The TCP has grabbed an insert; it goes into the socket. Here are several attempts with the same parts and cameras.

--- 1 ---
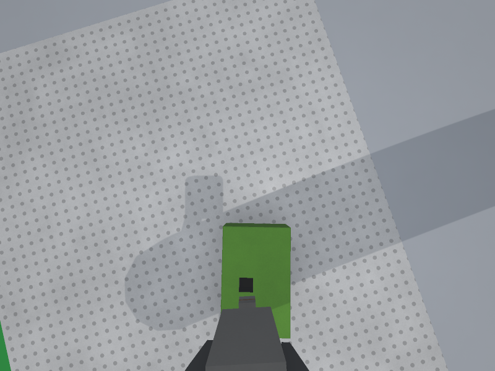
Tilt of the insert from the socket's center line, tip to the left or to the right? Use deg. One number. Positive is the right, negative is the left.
-1
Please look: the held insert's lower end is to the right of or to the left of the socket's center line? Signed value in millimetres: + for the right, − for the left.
1.7
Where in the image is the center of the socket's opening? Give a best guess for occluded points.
[246, 284]
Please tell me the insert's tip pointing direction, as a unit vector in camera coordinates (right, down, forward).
[0.00, 0.18, 0.98]

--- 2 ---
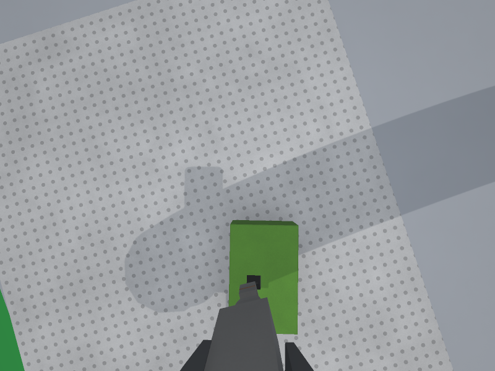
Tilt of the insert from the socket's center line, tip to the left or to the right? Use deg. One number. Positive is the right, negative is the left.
0
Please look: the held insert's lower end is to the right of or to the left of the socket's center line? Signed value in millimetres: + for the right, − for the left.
-3.3
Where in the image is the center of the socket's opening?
[253, 282]
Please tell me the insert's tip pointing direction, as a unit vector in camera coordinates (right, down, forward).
[0.02, 0.03, 1.00]

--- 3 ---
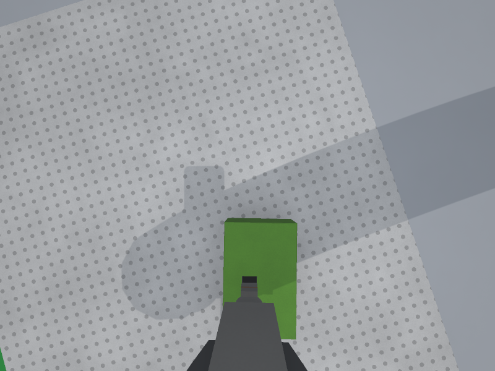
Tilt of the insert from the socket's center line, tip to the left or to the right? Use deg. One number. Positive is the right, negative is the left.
0
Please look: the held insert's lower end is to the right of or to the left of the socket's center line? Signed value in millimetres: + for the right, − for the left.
0.0
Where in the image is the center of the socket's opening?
[249, 283]
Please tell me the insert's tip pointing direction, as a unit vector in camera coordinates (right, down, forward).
[0.02, 0.03, 1.00]

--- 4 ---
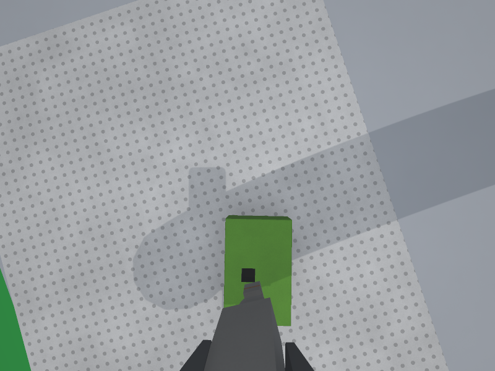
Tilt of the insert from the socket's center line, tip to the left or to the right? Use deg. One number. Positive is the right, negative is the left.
2
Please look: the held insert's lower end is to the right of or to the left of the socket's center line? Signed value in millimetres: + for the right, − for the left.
4.8
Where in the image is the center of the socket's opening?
[248, 275]
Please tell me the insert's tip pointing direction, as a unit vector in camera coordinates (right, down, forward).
[0.06, 0.02, 1.00]

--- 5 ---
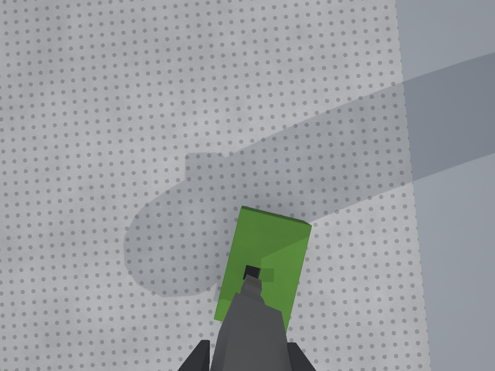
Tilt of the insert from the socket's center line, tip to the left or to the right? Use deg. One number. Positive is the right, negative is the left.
1
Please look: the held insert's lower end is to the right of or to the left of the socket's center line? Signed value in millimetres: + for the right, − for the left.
-0.5
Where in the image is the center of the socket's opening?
[251, 273]
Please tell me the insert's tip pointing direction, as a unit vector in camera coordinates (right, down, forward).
[0.03, -0.05, 1.00]

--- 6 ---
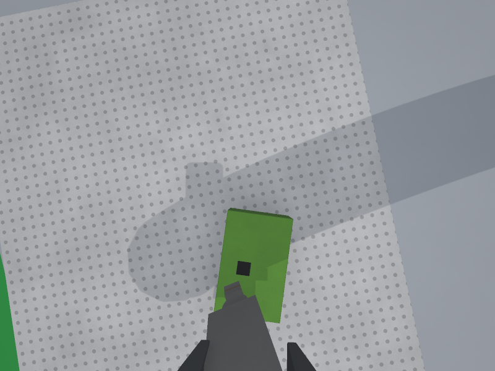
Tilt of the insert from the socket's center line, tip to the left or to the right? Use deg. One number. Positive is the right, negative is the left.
-9
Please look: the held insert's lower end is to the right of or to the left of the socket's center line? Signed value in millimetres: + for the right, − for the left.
-5.1
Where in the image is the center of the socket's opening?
[243, 268]
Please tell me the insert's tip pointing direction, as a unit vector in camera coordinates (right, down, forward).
[-0.14, 0.03, 0.99]

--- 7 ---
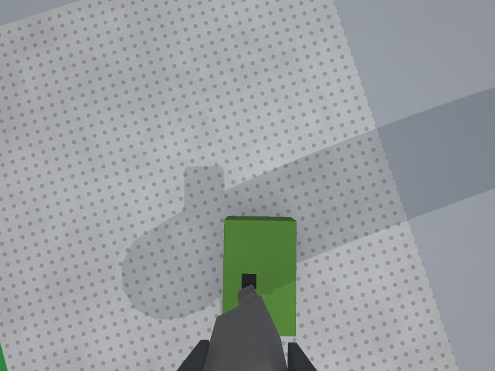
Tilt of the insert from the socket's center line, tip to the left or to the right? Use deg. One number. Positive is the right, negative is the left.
0
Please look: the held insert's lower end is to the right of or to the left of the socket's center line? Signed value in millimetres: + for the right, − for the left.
0.0
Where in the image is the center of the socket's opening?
[249, 281]
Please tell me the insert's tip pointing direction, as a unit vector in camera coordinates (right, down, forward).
[0.01, 0.07, 1.00]

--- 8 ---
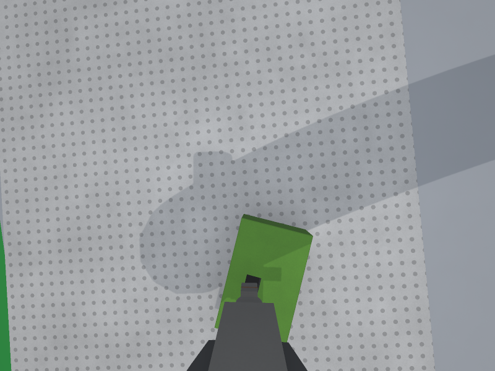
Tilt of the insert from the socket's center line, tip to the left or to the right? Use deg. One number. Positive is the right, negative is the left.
-2
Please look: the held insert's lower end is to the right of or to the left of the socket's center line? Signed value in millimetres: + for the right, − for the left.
-1.9
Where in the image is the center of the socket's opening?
[252, 283]
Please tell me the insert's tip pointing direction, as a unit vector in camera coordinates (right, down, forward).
[0.02, 0.03, 1.00]
